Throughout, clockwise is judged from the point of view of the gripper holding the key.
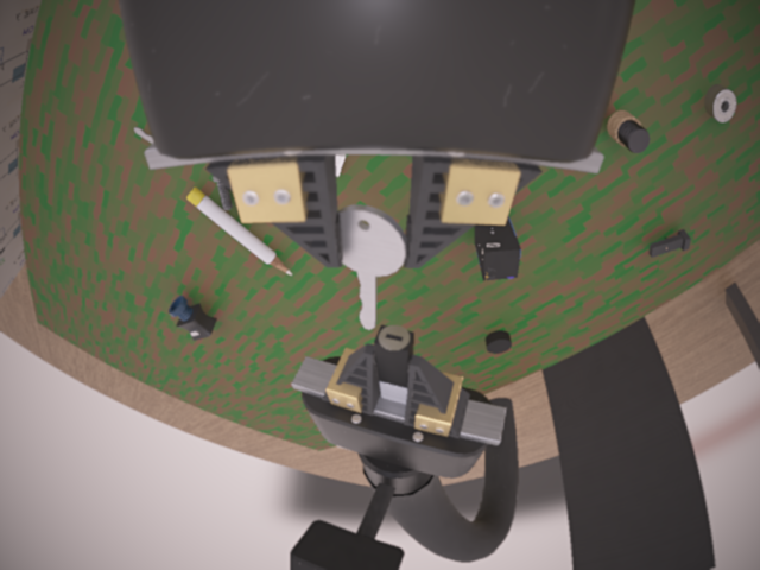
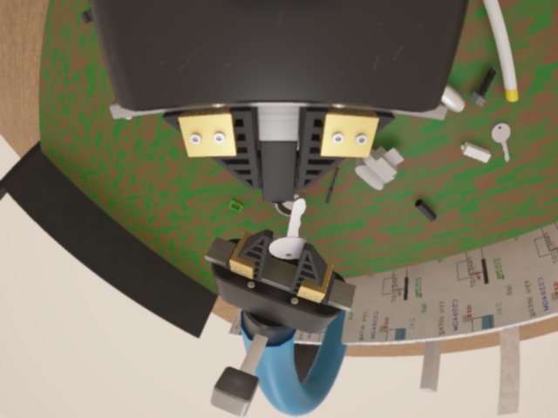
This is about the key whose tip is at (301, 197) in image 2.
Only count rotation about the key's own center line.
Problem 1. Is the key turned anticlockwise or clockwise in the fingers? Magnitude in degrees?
20° clockwise
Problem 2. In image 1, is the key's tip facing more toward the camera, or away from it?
Away
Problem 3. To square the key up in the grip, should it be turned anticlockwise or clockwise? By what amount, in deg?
20° anticlockwise
